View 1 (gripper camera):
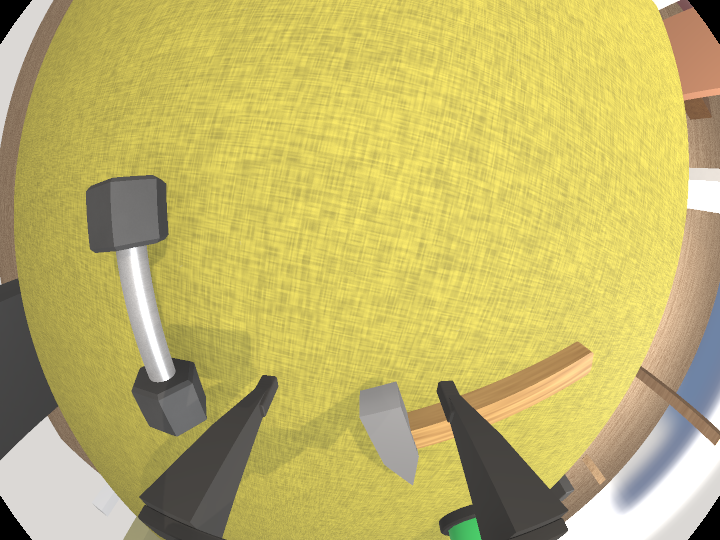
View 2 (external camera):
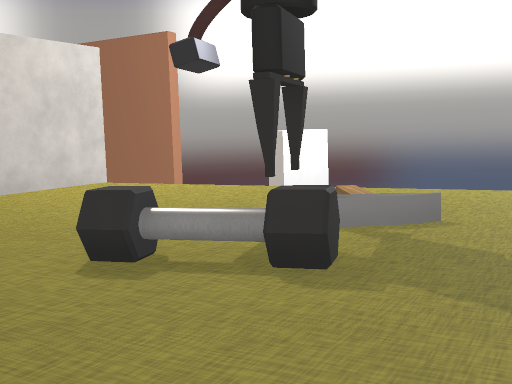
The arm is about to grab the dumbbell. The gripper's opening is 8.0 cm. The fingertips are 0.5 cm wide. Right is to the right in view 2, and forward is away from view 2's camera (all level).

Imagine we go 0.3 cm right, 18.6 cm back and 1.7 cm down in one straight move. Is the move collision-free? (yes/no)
no
